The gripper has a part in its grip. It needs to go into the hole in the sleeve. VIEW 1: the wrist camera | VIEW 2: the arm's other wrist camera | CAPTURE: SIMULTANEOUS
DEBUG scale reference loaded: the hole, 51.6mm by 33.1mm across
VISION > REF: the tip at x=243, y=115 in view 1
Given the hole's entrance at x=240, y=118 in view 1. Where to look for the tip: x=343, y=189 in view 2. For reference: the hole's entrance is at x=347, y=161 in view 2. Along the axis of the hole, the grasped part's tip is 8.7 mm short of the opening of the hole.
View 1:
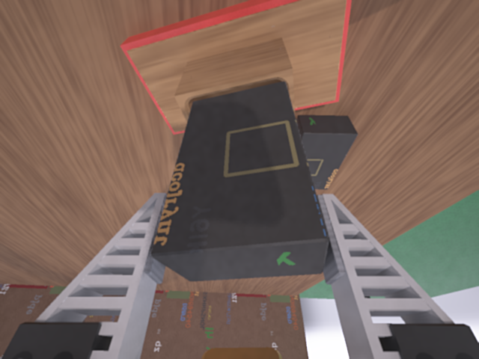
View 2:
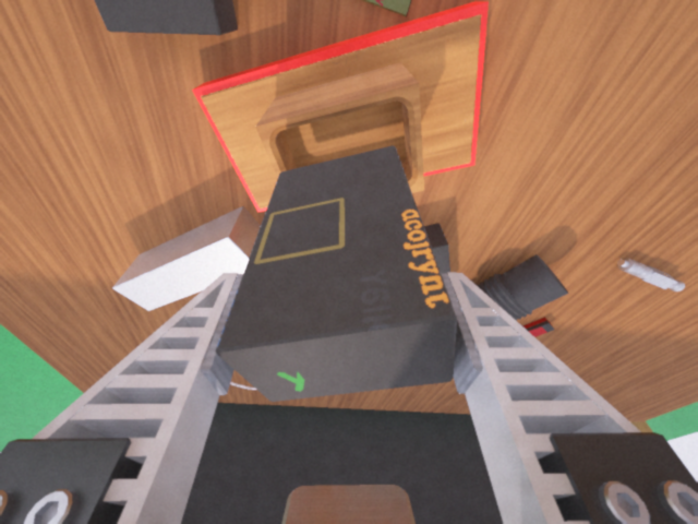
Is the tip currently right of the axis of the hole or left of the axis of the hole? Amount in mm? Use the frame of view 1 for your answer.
Right, 1.5 mm

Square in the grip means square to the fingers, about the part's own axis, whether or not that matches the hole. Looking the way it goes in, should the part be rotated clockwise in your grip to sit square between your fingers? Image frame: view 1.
Yes

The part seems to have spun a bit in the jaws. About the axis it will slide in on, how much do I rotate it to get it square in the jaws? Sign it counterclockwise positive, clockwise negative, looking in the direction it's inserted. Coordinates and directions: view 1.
-14°

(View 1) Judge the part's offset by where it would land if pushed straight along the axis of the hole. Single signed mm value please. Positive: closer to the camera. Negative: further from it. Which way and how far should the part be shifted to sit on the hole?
-7.9

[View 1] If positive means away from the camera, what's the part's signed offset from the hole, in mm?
-7.9 mm

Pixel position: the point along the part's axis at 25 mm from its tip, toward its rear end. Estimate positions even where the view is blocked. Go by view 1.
x=243, y=148

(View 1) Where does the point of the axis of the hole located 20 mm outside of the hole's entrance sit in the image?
x=240, y=141

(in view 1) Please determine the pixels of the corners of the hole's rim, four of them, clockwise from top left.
x=184, y=101, x=284, y=78, x=288, y=132, x=206, y=147

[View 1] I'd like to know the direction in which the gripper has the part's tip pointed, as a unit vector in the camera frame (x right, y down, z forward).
[0.01, -0.77, 0.64]

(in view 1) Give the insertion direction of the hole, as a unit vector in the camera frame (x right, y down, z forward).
[0.00, -0.77, 0.64]

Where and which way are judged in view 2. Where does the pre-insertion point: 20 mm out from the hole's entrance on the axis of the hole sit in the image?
x=347, y=185

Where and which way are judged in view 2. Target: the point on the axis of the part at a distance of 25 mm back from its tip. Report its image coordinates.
x=343, y=227

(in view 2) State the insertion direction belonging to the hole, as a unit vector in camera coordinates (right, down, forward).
[-0.01, -0.69, 0.73]

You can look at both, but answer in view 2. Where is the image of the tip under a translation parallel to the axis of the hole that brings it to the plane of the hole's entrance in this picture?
x=343, y=179

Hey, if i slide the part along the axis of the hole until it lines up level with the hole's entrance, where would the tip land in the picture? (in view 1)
x=243, y=105
